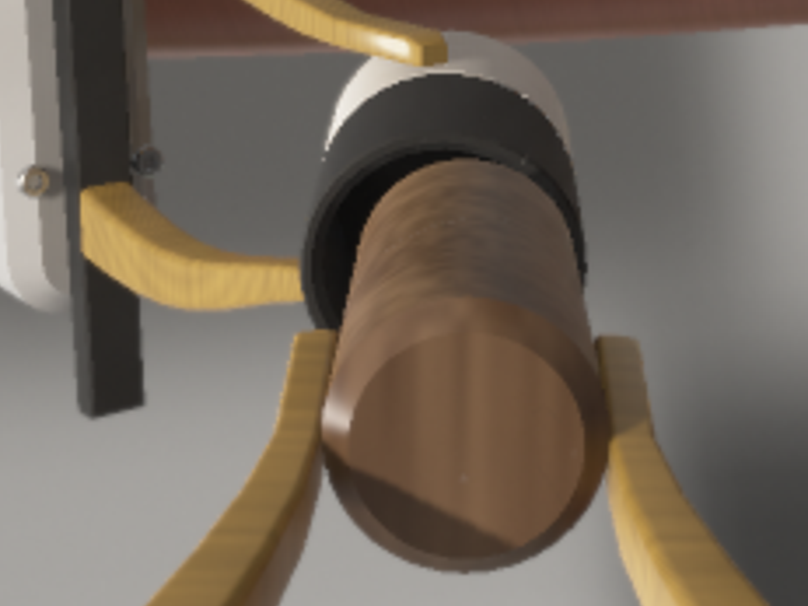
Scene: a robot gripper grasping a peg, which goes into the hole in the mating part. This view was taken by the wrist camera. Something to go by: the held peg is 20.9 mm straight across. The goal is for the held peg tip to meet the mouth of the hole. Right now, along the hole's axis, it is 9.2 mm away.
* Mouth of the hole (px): x=442, y=269
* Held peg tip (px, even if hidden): x=466, y=260
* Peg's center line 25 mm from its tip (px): x=466, y=337
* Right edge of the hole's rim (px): x=563, y=273
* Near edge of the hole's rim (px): x=447, y=153
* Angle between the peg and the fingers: 8°
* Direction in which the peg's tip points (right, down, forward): [-0.02, -0.16, 0.99]
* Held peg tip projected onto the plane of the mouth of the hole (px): x=467, y=228
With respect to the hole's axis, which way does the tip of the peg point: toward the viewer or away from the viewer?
Away
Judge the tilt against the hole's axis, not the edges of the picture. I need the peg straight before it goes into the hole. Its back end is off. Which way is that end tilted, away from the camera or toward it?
Toward the camera.
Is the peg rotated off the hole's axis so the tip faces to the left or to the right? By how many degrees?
0°
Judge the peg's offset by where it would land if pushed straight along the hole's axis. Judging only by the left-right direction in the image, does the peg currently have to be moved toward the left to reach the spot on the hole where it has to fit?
Yes
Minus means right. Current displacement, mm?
-2 mm
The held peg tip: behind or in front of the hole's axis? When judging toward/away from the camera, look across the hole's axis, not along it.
In front
